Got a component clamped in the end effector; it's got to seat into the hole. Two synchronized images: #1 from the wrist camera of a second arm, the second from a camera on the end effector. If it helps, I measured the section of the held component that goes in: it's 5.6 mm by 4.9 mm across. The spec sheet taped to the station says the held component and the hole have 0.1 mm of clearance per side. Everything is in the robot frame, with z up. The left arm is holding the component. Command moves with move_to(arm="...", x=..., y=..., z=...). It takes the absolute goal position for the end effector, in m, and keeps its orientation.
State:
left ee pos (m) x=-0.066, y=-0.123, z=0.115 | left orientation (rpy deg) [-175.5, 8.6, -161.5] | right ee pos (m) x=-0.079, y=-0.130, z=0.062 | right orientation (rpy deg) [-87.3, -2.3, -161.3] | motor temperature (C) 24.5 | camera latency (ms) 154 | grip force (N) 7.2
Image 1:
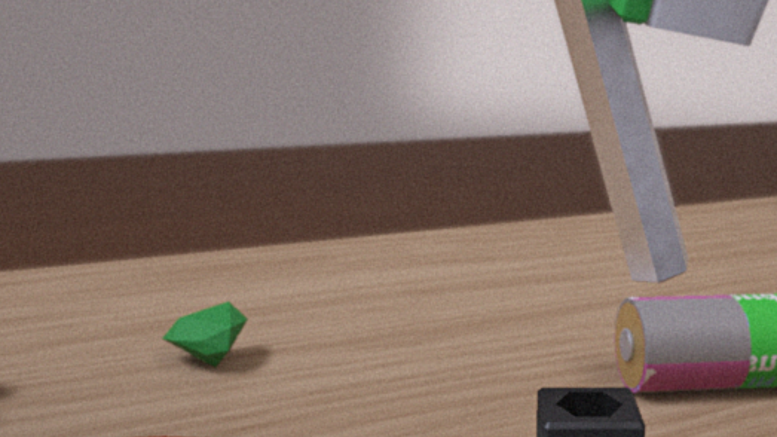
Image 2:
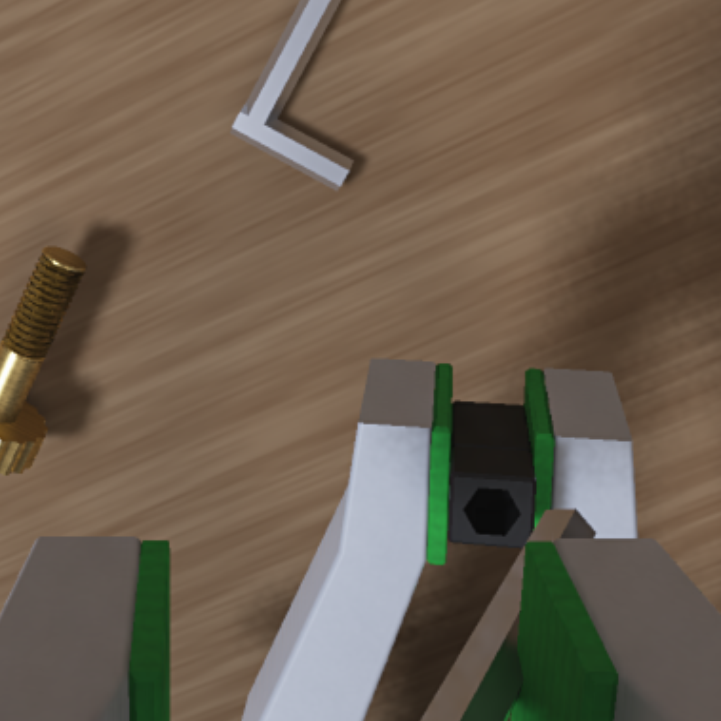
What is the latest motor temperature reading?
24.5 C
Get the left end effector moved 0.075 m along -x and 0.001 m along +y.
move_to(arm="left", x=-0.141, y=-0.122, z=0.115)
